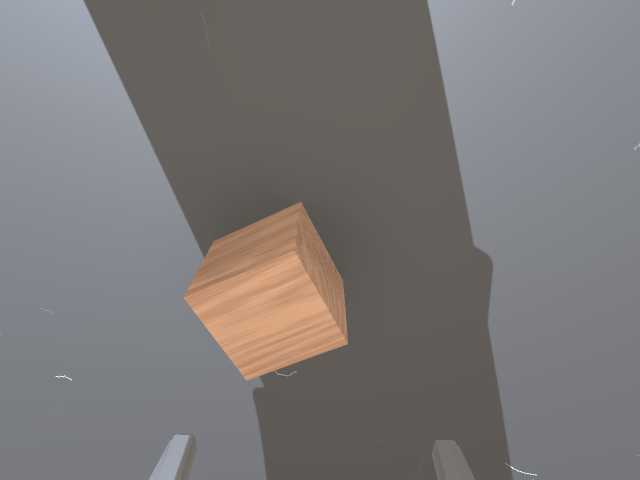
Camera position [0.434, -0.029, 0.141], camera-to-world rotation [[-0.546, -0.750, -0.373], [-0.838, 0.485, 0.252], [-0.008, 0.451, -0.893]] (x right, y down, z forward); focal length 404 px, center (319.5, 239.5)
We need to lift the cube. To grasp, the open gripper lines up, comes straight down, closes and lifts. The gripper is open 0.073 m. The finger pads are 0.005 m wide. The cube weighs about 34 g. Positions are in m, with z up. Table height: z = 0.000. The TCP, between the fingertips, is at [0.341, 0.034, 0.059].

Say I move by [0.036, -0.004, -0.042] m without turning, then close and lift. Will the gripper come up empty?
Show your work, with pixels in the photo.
Open fingertips: [171, 278] and [371, 283]
Their height above the table: 0.017 m
Way in: clear.
The fingers overlap it by 0.022 m from their tips.
Width at the pads: 0.045 m
Once gripped, the pads press on it about 25° from head-on.
Weight: about 34 g
Center of mass: [274, 287], 0.003 m horizontally from the middle of where it's gripped
The pads can hold that.
Answer: No
